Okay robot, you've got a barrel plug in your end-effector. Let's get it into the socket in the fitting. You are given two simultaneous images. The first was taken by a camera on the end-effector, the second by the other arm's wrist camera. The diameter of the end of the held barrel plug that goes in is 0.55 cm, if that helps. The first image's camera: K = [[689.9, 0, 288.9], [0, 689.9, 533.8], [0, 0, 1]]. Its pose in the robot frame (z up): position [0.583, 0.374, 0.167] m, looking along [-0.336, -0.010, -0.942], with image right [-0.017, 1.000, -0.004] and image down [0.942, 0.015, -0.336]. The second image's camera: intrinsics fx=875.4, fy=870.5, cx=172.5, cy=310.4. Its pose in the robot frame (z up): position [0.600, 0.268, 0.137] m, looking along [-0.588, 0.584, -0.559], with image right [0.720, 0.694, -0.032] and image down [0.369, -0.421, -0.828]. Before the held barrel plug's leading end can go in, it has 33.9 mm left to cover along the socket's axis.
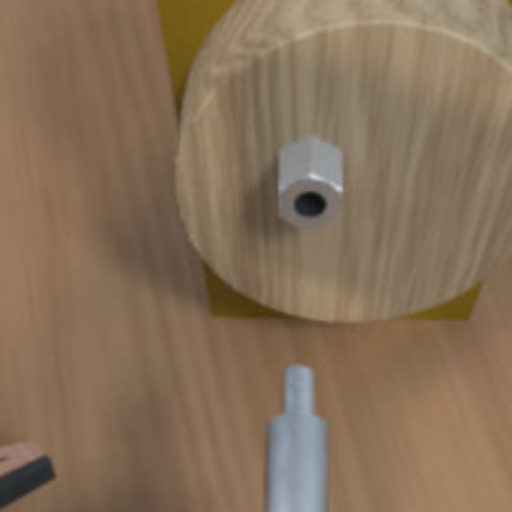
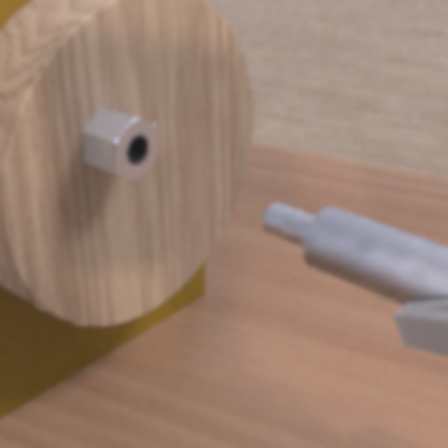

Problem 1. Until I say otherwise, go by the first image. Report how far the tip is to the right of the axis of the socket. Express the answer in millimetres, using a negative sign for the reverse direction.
-2

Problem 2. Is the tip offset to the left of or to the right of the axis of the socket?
Left

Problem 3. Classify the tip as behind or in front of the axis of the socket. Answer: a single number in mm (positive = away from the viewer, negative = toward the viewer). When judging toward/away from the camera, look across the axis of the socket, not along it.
2

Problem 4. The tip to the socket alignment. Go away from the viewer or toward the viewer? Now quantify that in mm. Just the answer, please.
2 mm toward

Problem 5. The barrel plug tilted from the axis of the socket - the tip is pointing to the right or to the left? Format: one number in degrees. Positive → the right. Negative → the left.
0
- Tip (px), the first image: [298, 371]
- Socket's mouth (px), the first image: [310, 204]
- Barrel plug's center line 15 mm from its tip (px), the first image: [297, 450]
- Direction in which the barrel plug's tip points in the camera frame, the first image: [0.02, -0.94, 0.34]
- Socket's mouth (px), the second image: [137, 149]
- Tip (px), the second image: [269, 216]
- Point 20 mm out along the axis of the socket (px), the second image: [215, 178]
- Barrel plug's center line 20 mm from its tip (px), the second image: [369, 255]
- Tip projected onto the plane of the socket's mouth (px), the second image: [132, 163]
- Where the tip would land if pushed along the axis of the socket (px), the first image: [300, 214]

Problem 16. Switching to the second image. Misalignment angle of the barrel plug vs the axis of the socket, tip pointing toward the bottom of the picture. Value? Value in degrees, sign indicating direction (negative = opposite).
0
